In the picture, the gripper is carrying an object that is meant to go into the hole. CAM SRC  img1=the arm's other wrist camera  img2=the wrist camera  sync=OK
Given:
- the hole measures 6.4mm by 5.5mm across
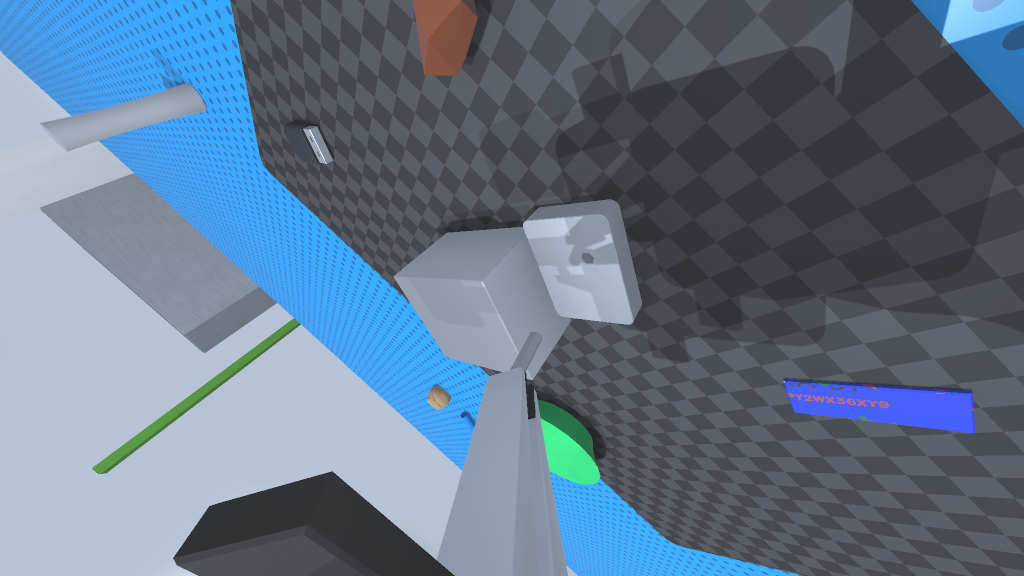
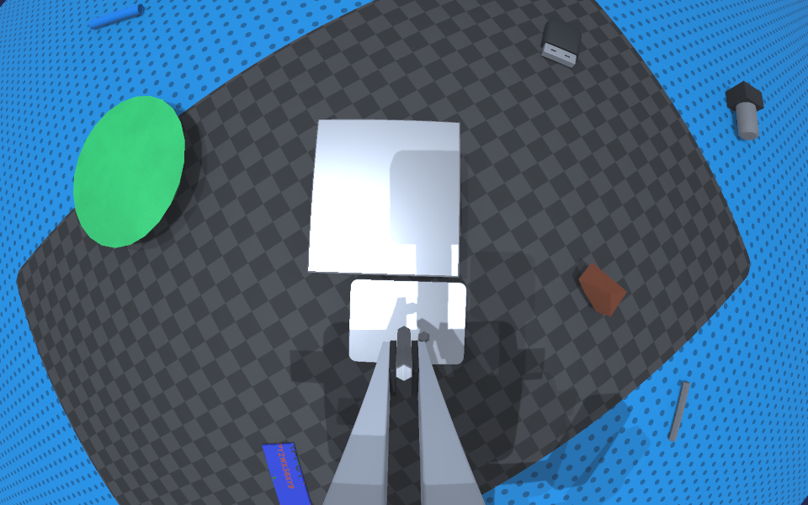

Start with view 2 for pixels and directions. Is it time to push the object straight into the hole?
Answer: Not yet. Tilt the object's back end 8 deg toward the top of the picture, pivoting on its tip. Move the object 10.9 mm to the right and 8.8 mm toward the bottom of the picture. Then slide it straight in.
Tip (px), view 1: (536, 335)
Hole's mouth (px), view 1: (587, 258)
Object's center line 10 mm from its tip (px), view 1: (527, 353)
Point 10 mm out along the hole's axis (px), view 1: (578, 271)
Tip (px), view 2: (404, 332)
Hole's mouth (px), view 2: (423, 337)
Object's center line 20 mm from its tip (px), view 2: (404, 347)
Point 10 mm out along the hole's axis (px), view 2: (425, 340)
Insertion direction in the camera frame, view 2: [-0.01, 0.06, 1.00]
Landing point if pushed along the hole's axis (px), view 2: (403, 321)
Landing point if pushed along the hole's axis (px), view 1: (577, 277)
